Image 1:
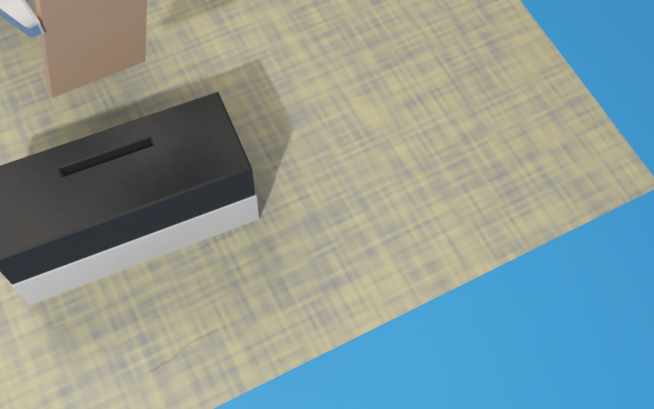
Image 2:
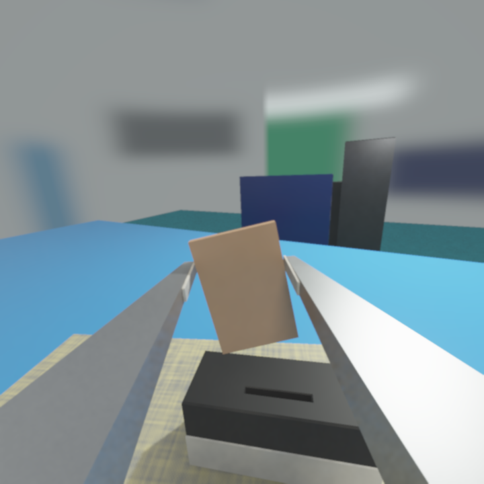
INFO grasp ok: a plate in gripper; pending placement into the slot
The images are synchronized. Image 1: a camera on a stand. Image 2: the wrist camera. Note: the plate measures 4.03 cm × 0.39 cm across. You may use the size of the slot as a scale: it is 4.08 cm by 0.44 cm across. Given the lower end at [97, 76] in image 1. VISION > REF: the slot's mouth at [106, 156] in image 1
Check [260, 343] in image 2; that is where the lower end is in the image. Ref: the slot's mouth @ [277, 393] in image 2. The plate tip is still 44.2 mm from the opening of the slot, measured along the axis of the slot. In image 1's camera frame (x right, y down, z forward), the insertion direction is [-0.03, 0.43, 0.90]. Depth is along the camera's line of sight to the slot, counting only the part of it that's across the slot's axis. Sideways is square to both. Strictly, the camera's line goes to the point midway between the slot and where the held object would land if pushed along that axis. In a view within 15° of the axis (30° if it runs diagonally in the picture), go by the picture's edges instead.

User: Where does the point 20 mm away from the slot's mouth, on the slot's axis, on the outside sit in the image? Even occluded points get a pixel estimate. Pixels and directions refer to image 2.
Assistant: [277, 367]

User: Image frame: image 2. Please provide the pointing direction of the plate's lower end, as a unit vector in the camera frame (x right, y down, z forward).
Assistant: [0.23, 0.94, 0.26]

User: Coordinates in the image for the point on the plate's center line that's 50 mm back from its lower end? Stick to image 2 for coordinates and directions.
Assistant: [237, 256]

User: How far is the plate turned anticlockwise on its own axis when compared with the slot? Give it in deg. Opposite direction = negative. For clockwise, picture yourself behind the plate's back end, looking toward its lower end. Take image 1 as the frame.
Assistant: 12

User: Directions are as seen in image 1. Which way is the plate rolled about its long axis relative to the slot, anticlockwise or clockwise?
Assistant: Anticlockwise

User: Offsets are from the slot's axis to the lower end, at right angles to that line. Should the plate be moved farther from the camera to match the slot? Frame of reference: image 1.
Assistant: No

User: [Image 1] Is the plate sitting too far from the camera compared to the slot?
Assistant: Yes

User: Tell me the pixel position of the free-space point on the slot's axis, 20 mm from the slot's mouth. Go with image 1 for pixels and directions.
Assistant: [96, 133]

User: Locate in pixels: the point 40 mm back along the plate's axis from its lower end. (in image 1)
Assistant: [94, 5]

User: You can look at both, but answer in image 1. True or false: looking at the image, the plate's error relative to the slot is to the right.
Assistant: True

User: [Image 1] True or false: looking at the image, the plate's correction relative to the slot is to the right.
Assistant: False

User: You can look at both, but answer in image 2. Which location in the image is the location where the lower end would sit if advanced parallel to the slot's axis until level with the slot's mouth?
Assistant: [261, 406]

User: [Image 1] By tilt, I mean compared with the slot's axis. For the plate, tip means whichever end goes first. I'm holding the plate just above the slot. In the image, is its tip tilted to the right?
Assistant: No

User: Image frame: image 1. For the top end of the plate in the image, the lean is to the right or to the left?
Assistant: right

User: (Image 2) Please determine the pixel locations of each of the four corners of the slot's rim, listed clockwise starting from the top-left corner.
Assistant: [245, 386], [311, 394], [312, 401], [244, 392]

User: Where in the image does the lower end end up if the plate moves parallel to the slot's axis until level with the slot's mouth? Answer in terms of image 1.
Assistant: [119, 132]

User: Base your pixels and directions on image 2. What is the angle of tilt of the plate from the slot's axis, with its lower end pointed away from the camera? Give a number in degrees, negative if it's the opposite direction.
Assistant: 0

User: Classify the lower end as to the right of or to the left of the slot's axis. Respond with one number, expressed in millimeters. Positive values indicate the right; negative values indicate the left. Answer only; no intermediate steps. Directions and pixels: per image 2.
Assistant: -9.5
